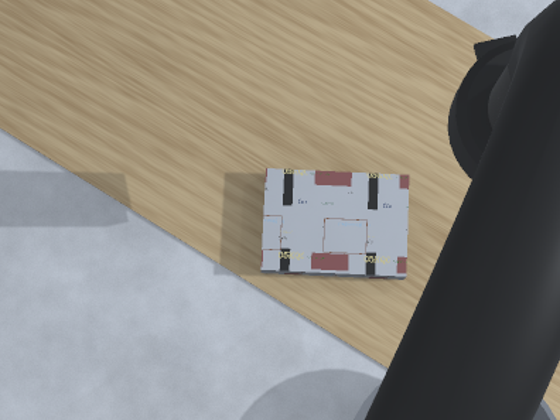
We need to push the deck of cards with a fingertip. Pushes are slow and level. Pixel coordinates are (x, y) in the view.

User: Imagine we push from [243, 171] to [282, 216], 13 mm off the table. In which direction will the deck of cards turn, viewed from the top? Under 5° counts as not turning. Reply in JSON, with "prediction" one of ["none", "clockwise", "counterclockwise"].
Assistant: {"prediction": "counterclockwise"}
